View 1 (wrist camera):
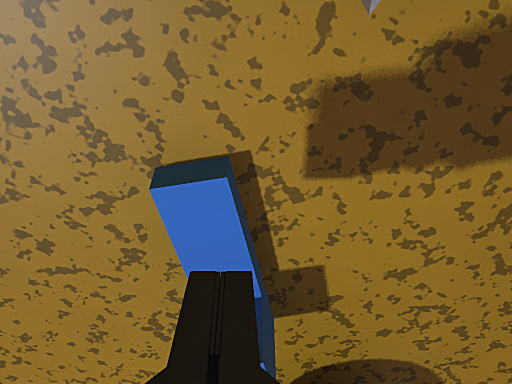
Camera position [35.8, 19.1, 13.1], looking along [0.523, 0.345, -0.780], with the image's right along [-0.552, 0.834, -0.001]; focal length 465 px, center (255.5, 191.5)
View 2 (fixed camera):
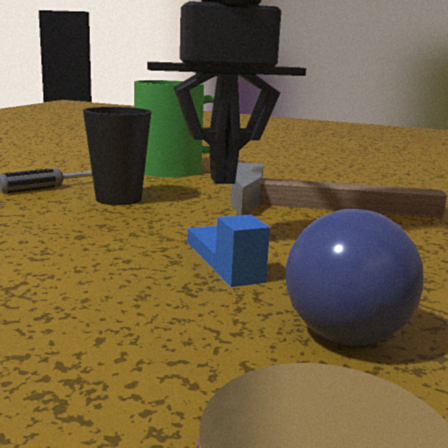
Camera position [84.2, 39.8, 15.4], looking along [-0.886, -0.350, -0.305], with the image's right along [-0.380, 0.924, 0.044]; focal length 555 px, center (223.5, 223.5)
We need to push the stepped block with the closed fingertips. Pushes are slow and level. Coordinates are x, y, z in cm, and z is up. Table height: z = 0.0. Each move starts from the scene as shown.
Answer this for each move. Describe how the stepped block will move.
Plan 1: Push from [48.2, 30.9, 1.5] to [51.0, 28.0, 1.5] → It slides, and turns clockwise by about 30° (seen from above).
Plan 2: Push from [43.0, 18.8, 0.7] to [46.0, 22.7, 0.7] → It slides along with almost no turn.
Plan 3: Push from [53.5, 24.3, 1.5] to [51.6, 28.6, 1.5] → It slides, and turns counterclockwise by about 25° (seen from above).
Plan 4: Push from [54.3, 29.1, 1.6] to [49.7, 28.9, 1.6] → It slides, and turns counterclockwise by about 15° (seen from above).
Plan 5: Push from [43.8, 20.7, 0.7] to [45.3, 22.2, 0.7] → It slides along with almost no turn.
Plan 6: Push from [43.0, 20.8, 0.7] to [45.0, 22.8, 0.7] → It slides along with almost no turn.
